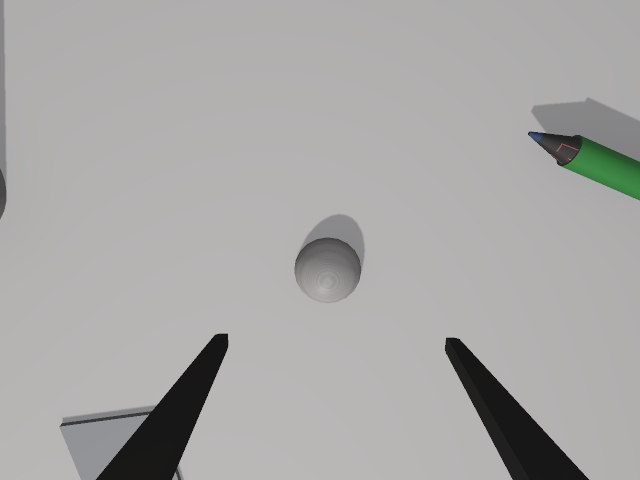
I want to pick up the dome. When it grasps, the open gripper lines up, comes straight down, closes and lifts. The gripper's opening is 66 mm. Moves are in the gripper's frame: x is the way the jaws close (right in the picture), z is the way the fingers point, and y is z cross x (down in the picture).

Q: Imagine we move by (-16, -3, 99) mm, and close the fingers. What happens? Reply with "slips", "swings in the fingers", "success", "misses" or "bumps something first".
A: misses

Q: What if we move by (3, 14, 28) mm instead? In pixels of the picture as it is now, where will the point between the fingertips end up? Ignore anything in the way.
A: (341, 335)

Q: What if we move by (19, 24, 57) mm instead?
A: (372, 322)

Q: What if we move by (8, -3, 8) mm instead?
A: (362, 319)

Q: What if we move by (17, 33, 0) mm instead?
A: (387, 433)
